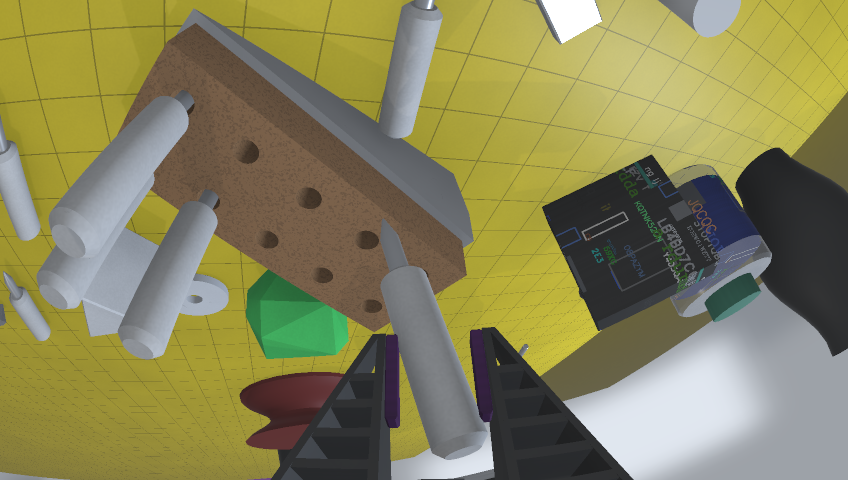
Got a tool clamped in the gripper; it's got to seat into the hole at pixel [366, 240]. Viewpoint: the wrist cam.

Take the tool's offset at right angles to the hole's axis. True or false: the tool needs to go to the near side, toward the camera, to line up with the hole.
False

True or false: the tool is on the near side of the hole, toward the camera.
True

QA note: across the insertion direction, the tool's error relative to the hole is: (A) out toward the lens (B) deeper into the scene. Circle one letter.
A

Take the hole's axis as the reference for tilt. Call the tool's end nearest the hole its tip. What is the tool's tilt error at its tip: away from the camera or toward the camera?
The tip is off by 3° toward the camera.

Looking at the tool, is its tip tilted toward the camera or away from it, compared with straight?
toward

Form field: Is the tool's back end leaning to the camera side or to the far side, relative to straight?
The back end leans 3° to the far side.

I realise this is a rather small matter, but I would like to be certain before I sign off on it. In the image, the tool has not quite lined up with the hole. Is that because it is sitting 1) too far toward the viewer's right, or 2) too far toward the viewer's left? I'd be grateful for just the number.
1

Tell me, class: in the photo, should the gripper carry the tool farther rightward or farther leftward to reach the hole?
It should carry it farther leftward.

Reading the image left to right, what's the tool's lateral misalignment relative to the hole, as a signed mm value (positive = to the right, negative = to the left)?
+4 mm

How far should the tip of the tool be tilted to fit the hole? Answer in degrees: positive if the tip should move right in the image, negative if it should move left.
+15°
